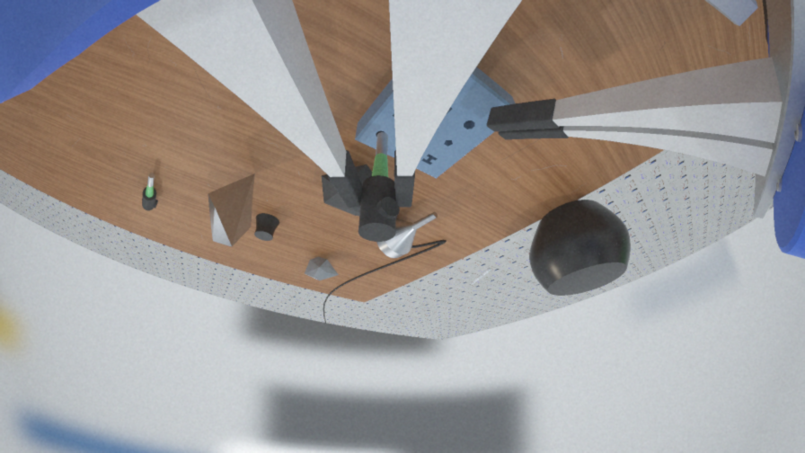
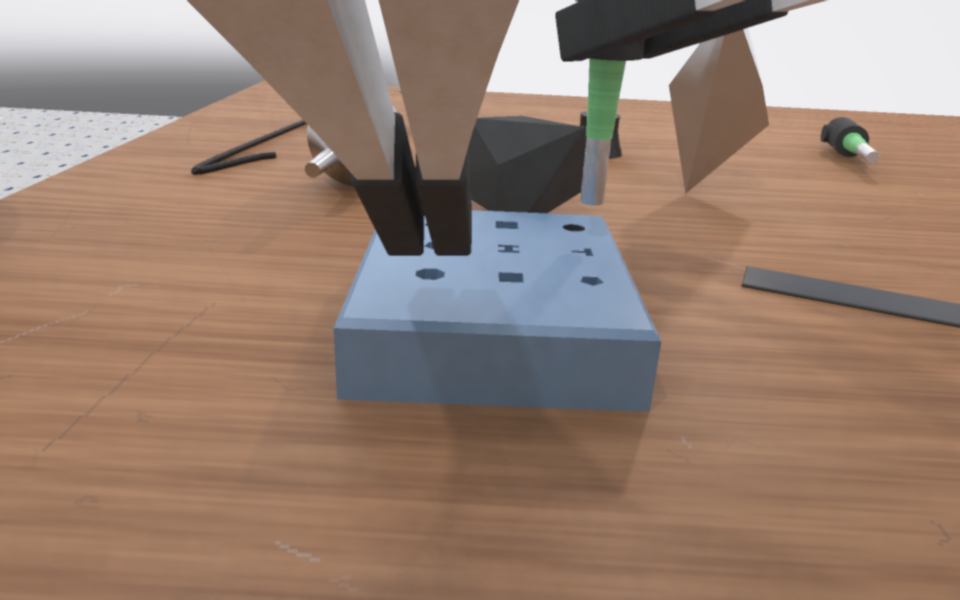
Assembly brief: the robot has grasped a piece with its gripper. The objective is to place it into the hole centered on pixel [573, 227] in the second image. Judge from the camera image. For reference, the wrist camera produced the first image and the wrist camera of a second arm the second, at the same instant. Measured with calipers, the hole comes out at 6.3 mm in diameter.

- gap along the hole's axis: 0.0096 m
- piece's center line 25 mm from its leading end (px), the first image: (380, 169)
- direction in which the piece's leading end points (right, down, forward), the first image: [0.00, -0.86, 0.52]
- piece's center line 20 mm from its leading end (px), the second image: (600, 123)

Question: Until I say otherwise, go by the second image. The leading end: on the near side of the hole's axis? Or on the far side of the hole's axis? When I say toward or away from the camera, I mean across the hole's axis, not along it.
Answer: near side
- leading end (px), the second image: (591, 202)
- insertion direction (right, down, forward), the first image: [0.00, -0.86, 0.52]
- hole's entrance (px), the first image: (381, 134)
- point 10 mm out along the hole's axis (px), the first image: (380, 146)
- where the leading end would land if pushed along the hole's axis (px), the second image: (587, 237)
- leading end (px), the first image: (382, 136)
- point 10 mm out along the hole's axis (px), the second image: (577, 192)

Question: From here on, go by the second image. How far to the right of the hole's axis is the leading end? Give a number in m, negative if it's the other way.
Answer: +0.0040

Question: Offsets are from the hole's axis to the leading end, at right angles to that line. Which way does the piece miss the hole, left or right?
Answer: right
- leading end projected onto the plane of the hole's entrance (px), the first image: (383, 125)
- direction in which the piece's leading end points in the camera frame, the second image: [-0.05, 0.91, 0.42]
